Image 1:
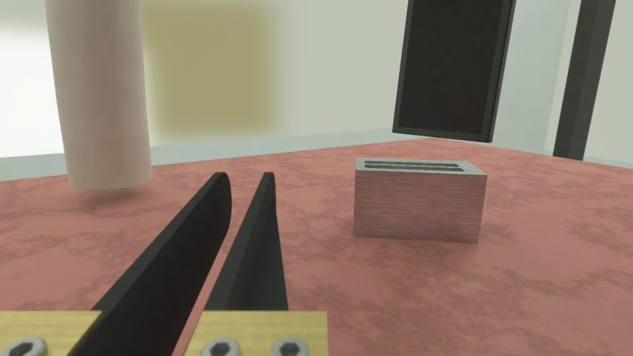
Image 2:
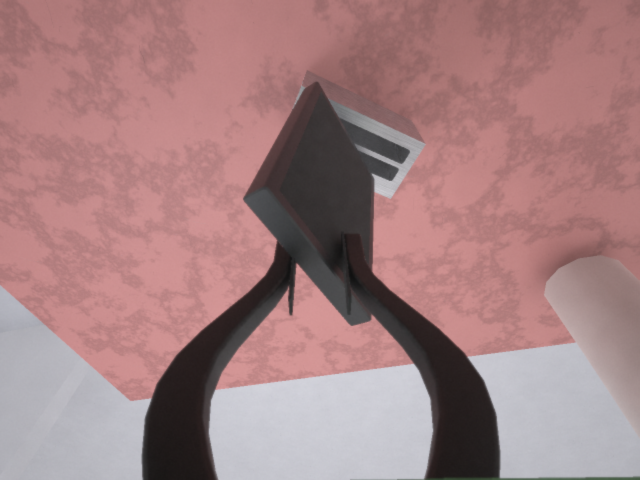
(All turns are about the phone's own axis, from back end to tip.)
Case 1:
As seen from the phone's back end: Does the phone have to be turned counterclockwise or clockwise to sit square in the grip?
clockwise
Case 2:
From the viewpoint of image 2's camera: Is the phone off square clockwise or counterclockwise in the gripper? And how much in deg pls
counterclockwise, 32°
